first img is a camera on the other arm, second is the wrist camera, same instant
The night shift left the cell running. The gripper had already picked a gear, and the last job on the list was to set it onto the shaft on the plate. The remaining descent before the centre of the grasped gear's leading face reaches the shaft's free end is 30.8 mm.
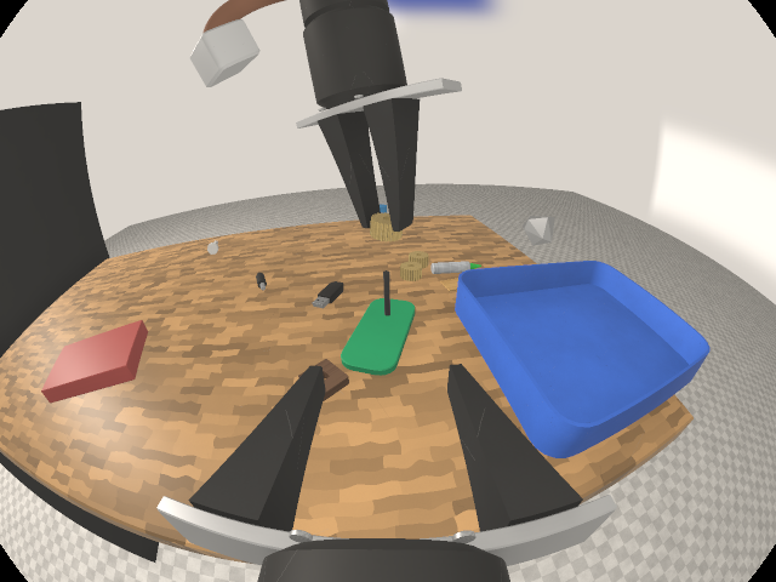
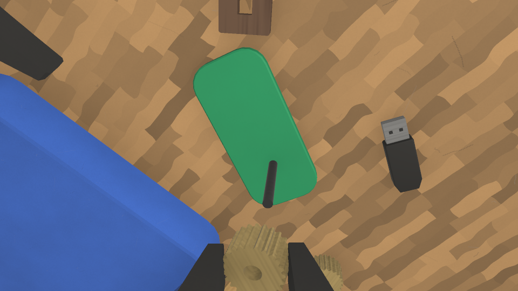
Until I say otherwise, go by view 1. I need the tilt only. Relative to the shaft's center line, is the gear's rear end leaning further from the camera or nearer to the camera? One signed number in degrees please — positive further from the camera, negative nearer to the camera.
-6
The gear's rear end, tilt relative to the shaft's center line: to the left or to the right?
Right
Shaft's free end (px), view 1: (386, 272)
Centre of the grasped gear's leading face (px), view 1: (385, 234)
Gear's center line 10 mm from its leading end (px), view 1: (387, 222)
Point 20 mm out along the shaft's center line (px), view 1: (385, 248)
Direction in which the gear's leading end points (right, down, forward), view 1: [-0.09, 0.81, 0.58]
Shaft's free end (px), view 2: (267, 203)
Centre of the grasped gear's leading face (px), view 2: (261, 248)
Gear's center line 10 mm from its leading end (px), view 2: (255, 266)
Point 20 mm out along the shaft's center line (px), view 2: (263, 230)
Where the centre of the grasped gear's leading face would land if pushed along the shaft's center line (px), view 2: (267, 205)
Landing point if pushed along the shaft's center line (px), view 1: (386, 271)
